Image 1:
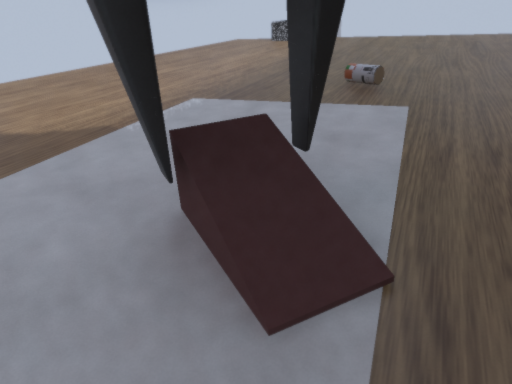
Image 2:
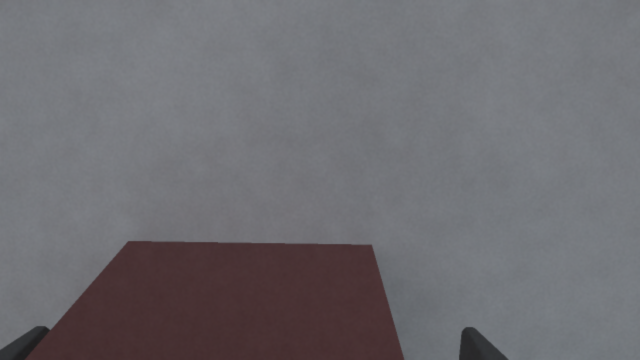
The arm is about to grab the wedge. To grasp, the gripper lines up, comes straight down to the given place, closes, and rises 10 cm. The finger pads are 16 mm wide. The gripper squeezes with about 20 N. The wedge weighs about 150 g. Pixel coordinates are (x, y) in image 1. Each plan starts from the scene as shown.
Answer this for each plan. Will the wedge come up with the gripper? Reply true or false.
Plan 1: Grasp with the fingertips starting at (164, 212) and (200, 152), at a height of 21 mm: false
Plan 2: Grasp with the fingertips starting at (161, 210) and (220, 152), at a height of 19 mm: false
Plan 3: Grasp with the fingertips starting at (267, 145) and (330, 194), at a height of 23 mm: false
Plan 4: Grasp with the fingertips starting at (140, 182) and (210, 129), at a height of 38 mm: false
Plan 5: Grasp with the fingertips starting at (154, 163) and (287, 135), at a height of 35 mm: true
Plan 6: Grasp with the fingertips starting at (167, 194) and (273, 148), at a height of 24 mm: true
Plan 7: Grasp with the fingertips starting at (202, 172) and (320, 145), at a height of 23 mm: false
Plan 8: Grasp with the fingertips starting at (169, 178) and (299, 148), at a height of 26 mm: true
